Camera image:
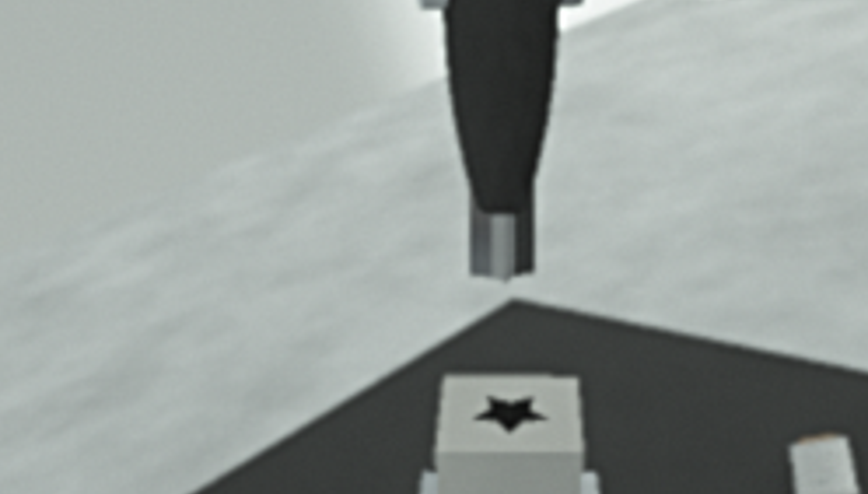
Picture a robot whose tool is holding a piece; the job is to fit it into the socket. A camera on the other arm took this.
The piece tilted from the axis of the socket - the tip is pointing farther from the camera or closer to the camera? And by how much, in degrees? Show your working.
If it were straight, the piece would be seen about 66° from end-on
It's seen about 71° from end-on
Its rear end leans 71 - 66 = 5° farther from the camera, so its tip points closer to the camera
Answer: closer, 5°
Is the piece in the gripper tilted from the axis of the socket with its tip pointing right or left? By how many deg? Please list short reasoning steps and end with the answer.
Tip at [500, 272]
30 mm back along its center line: [500, 20]
If it were straight, that would be at [500, 25]
The difference has a component of 0.1 px right
At about 8.86 px/mm, that's 0.1 / 8.86 = 0.0 mm
Its rear end leans asin(0.0 / 30) = 0° that way
Answer: 0°
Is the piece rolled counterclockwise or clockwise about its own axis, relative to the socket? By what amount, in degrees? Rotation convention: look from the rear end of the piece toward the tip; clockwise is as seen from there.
counterclockwise, 9°
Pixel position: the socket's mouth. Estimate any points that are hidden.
[510, 412]
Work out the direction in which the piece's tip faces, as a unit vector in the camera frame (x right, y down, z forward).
[-0.02, 0.88, 0.48]
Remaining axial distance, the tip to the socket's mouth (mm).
21.7 mm
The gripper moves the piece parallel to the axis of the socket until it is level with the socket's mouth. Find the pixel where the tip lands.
[500, 418]
